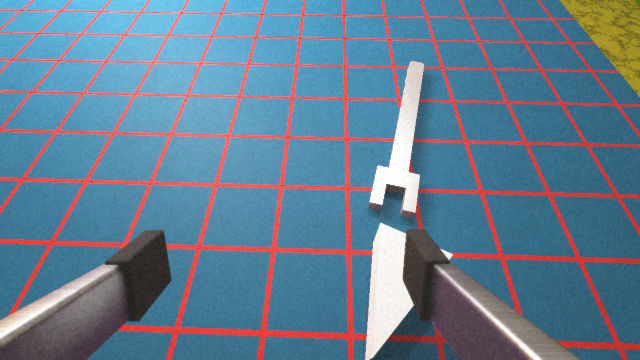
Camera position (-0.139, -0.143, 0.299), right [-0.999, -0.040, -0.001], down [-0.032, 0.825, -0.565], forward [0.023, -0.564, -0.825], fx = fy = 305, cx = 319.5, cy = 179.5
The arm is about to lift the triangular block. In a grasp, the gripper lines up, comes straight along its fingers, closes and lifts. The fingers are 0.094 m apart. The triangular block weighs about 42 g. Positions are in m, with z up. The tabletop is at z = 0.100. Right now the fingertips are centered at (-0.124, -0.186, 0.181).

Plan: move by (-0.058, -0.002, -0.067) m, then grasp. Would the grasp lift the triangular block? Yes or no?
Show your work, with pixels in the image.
Open fingertips: (315, 297) and (476, 296)
Their height above the table: 0.014 m
Way in: clear.
The fingers overlap it by 0.035 m from their tips.
Width at the pads: 0.032 m
Once gripped, the pads press on it about 20° from head-on.
Weight: about 42 g
Center of mass: (397, 280)
The pads can hold that.
Answer: Yes
